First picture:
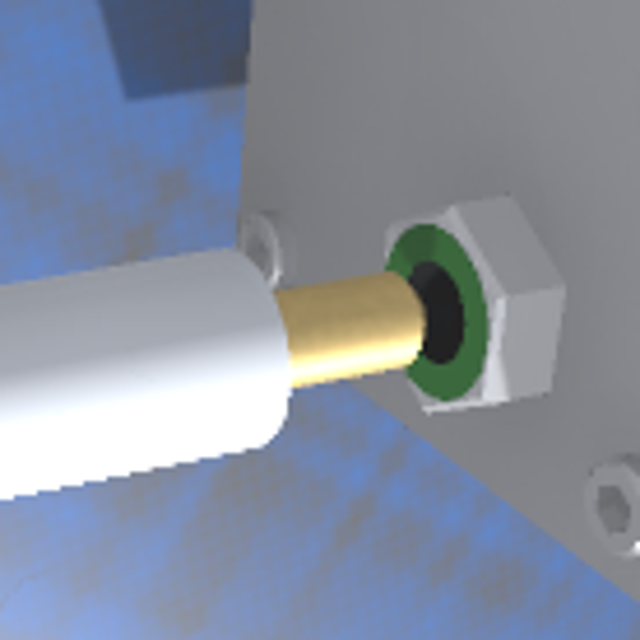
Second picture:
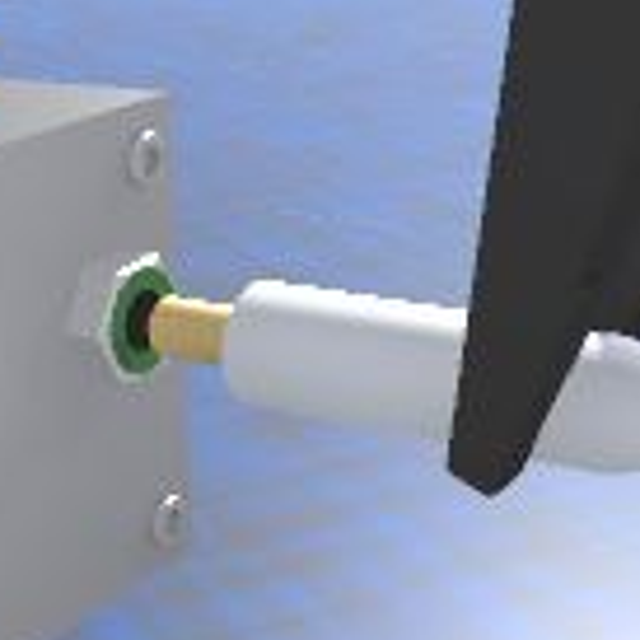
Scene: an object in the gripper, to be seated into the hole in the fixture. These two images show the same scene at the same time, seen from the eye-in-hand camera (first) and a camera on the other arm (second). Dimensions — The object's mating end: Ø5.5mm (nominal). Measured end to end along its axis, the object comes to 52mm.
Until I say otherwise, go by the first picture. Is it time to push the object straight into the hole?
Yes. It's lined up and straight, so guide it straight in.
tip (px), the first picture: [405, 316]
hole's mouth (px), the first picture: [434, 312]
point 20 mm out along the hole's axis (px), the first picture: [122, 371]
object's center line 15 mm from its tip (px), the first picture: [173, 359]
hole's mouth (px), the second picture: [143, 320]
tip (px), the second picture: [159, 324]
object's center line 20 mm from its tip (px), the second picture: [342, 357]
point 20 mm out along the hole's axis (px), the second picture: [325, 352]
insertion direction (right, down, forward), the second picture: [-0.80, -0.13, 0.59]
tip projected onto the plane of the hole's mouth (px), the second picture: [144, 321]
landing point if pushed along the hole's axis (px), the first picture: [433, 311]
